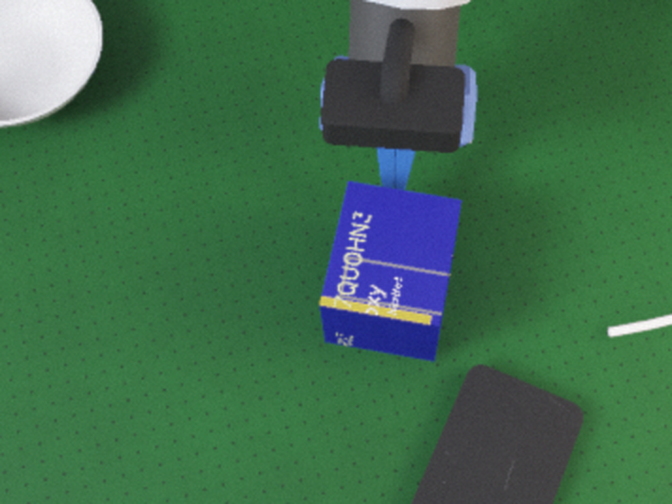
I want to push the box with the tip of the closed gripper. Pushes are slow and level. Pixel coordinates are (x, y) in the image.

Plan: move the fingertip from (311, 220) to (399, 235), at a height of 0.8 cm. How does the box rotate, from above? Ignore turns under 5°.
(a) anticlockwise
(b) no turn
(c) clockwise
c
